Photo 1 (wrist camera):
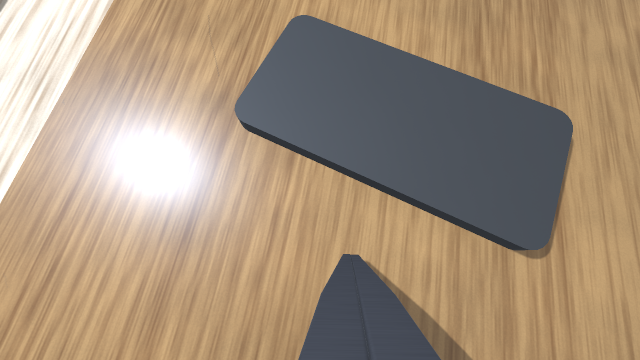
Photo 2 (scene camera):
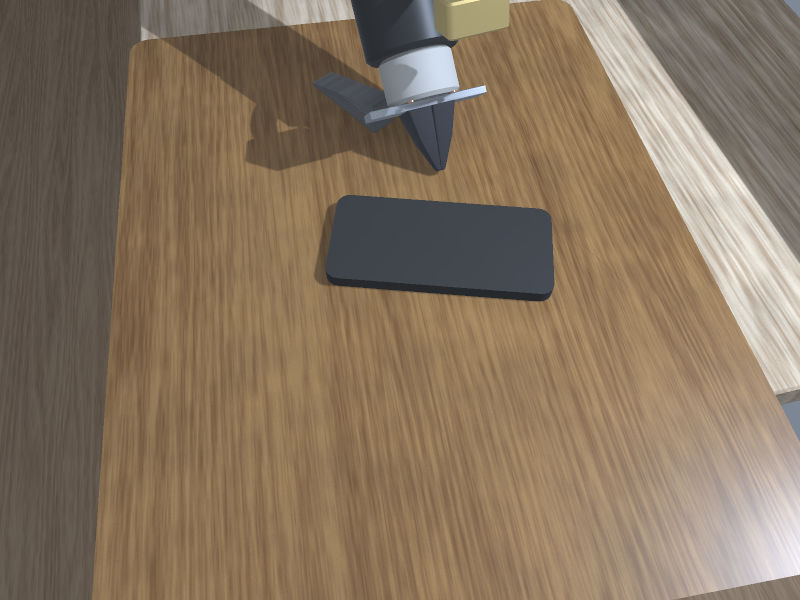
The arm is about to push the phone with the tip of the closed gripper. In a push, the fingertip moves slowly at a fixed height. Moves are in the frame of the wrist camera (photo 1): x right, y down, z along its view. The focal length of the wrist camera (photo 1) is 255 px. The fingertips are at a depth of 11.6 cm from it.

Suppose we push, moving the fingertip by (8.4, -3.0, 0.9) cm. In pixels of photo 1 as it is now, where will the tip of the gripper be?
(517, 190)

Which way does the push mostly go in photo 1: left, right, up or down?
right

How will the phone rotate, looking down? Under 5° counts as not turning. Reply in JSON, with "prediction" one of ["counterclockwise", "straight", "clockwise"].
{"prediction": "counterclockwise"}

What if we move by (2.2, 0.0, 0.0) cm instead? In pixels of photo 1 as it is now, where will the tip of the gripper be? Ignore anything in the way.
(397, 257)

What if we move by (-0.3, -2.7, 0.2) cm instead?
(343, 199)
